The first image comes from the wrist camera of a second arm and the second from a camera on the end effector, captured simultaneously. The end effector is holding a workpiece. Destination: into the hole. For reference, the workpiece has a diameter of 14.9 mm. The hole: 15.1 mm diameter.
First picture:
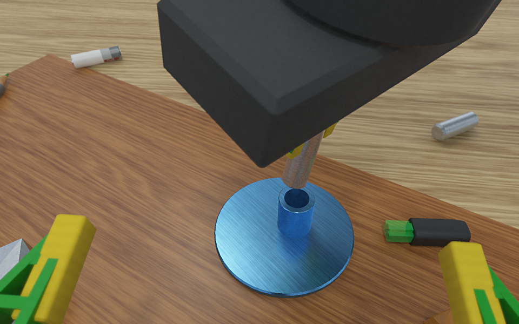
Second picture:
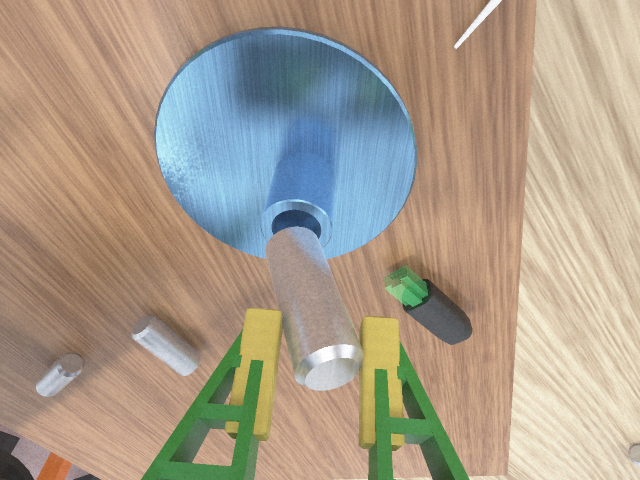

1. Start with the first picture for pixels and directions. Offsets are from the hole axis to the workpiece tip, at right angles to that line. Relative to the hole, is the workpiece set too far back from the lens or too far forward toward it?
Too far back from the lens, 2 mm.

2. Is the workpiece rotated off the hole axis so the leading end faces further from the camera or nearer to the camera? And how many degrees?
15° nearer

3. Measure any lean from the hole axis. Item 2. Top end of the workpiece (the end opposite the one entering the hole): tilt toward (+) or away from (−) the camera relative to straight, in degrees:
-15°

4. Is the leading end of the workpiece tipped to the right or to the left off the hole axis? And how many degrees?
11° left

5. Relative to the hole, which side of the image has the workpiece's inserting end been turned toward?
Left
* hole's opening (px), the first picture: (296, 198)
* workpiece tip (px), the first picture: (293, 183)
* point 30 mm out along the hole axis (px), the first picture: (300, 162)
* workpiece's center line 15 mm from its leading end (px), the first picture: (300, 161)
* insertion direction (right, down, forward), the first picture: [0.01, 0.71, 0.71]
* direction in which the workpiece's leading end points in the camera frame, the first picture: [-0.21, 0.83, 0.51]
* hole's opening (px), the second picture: (296, 229)
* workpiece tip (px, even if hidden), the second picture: (291, 244)
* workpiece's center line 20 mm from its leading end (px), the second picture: (308, 298)
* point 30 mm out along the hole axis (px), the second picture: (283, 309)
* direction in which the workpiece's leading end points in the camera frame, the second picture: [-0.25, -0.63, 0.73]
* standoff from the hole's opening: 10 mm
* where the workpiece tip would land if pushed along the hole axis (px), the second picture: (295, 220)
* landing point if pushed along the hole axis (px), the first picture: (292, 194)

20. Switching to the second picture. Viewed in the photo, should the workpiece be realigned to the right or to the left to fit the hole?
Right

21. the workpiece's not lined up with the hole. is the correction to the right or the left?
to the right

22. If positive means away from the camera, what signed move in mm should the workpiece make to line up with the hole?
+4 mm

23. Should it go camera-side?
No.
